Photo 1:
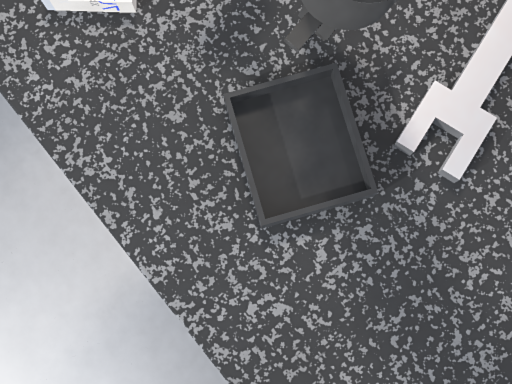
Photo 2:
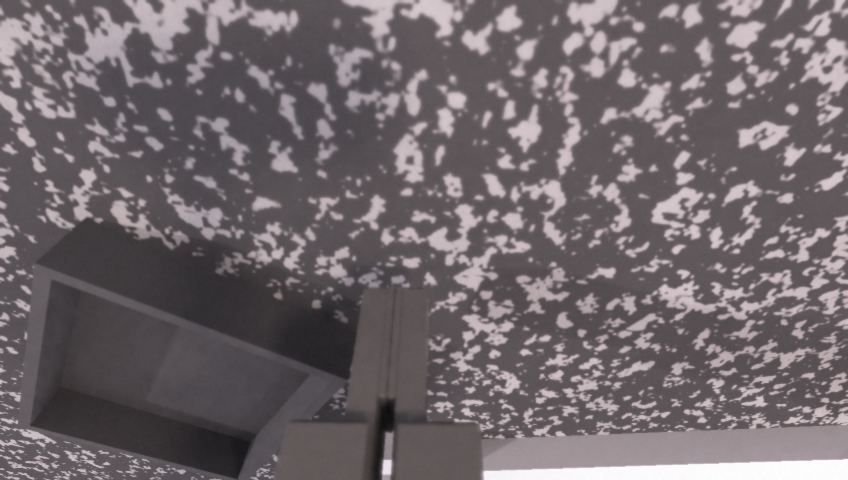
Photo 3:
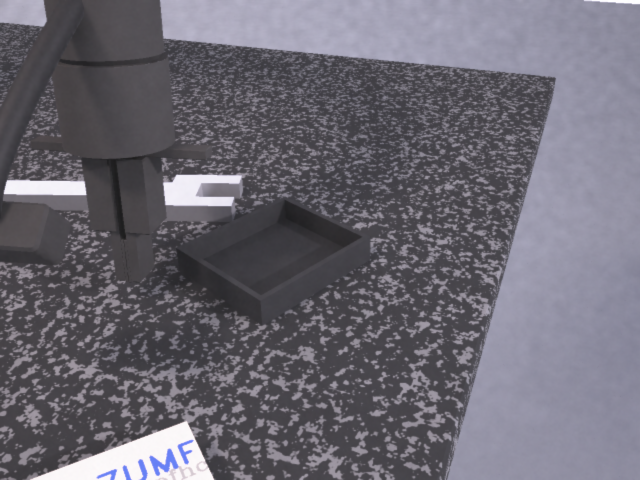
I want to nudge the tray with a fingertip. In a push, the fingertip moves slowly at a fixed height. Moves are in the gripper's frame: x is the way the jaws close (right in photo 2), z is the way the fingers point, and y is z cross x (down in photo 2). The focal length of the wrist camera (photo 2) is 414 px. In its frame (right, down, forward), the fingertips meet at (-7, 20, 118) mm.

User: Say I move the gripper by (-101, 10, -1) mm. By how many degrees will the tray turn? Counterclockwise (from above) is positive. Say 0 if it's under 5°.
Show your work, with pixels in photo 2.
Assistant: The push goes from (398, 309) to (71, 329).
In photo 2, it goes mostly left.
The center of mass is at (186, 372). Projected to the push's height, it's at (174, 394).
The push's line passes above the center of mass.
Pushing left, above the center of mass, turns it counterclockwise.
Answer: 29

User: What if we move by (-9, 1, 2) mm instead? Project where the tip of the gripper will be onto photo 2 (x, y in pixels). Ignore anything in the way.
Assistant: (367, 305)

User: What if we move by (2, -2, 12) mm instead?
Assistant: (405, 273)

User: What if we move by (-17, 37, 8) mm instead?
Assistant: (360, 348)
